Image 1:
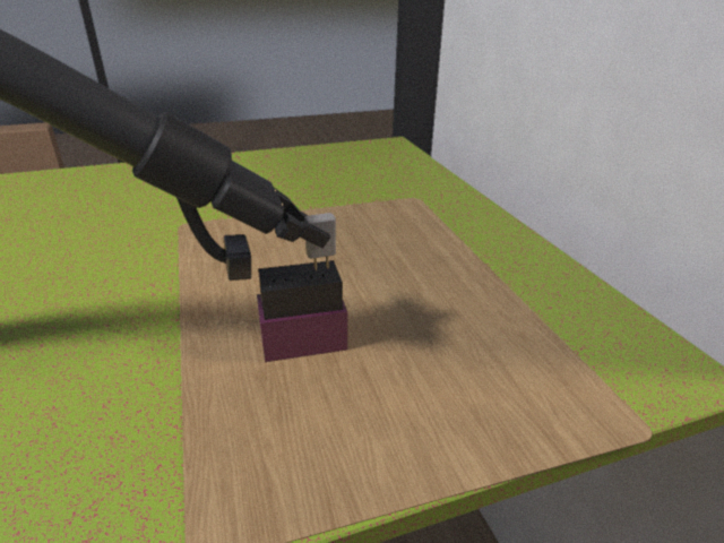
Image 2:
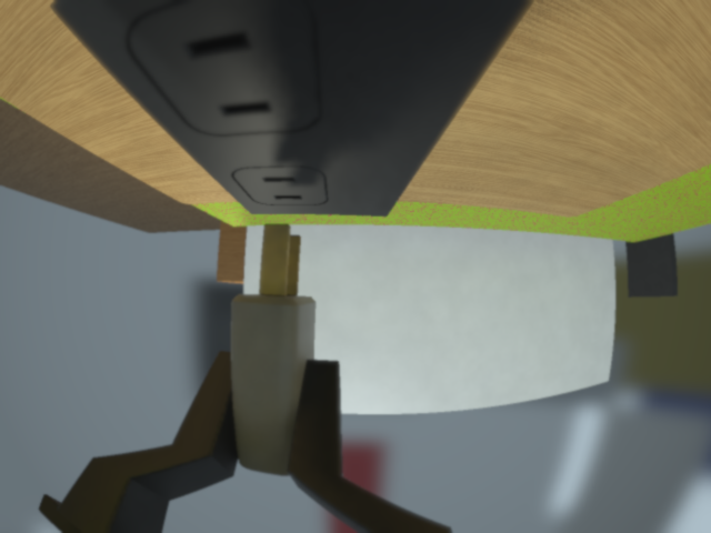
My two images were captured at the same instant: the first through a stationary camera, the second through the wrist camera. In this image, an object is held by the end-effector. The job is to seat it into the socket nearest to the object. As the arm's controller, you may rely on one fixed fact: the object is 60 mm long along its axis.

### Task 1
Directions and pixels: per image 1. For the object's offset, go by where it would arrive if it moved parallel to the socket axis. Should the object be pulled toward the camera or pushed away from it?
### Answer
pulled

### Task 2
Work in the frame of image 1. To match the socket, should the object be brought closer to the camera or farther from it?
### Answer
Closer

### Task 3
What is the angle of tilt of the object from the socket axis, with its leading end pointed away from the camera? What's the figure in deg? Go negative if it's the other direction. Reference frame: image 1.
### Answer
1

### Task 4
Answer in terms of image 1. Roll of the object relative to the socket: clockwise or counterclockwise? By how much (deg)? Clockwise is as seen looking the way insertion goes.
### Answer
counterclockwise, 4°

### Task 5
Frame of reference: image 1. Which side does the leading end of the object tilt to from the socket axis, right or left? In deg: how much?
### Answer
0°

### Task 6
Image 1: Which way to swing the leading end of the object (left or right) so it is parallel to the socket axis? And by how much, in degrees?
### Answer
0°

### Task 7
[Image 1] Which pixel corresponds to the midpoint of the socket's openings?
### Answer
[317, 276]

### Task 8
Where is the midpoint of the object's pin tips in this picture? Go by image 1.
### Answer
[321, 267]

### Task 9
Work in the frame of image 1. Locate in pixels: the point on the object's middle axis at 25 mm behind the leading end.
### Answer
[320, 247]

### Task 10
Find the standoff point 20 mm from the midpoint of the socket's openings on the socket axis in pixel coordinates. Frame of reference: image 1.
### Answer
[316, 259]

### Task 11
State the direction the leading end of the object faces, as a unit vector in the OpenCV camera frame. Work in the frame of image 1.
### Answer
[-0.02, 0.83, 0.55]

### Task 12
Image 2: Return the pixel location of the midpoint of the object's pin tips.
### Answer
[284, 230]

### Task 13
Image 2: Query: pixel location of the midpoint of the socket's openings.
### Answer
[283, 189]

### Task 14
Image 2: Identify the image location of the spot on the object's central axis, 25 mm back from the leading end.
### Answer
[278, 327]

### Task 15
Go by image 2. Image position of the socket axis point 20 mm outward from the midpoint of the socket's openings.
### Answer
[278, 269]

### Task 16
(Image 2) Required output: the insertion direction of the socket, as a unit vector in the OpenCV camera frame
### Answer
[0.02, -1.00, 0.09]

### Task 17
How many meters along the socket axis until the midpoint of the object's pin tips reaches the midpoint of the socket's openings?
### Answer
0.0095 m

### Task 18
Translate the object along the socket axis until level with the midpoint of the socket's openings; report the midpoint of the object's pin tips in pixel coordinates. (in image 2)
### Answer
[286, 195]

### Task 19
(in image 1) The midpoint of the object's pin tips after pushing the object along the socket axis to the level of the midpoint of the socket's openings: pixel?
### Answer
[321, 275]

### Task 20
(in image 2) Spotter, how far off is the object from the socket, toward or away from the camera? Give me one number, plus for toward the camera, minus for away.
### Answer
-4.7 mm

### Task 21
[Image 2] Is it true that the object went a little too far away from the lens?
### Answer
Yes
